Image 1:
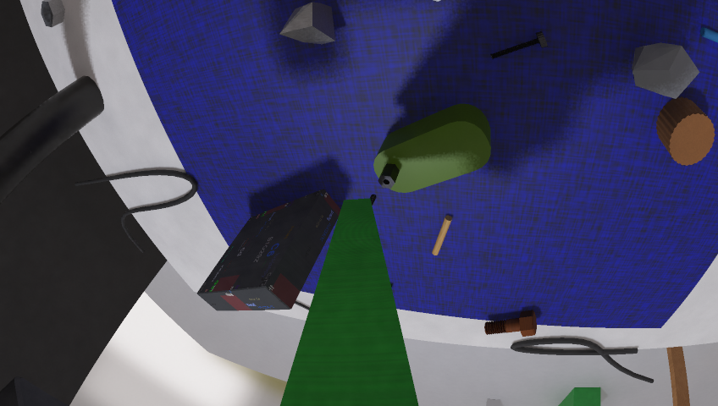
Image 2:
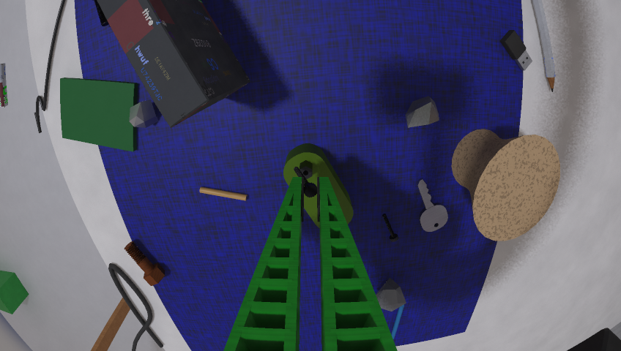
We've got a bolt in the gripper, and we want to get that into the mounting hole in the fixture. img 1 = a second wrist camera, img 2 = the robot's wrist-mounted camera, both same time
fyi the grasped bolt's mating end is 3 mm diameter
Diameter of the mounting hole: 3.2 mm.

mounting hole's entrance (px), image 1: (386, 182)
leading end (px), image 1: (373, 196)
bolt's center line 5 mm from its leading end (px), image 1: (371, 200)
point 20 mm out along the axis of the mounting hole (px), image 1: (375, 208)
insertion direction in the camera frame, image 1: [0.31, -0.65, 0.69]
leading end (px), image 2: (296, 168)
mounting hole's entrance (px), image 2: (305, 172)
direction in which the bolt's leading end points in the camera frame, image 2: [-0.33, -0.45, 0.83]
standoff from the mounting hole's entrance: 6.0 mm
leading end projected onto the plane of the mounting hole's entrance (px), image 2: (296, 164)
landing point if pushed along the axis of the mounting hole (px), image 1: (377, 189)
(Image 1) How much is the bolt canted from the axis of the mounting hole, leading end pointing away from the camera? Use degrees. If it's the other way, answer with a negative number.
20
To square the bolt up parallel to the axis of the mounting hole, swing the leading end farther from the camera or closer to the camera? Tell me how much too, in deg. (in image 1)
closer, 20 degrees
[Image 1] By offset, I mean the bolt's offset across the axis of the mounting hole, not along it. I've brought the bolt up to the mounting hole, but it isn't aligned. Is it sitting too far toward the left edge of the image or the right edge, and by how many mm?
The left edge, 2.9 mm
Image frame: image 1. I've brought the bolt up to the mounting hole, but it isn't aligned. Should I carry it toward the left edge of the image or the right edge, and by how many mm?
The right edge, 2.9 mm
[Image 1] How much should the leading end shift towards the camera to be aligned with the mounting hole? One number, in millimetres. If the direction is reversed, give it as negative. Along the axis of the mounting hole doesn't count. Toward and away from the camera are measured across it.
6.9
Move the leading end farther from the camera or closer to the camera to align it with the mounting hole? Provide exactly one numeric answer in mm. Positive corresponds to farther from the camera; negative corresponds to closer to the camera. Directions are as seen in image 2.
4.7
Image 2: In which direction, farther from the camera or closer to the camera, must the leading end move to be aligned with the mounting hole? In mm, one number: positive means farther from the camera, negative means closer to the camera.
4.7
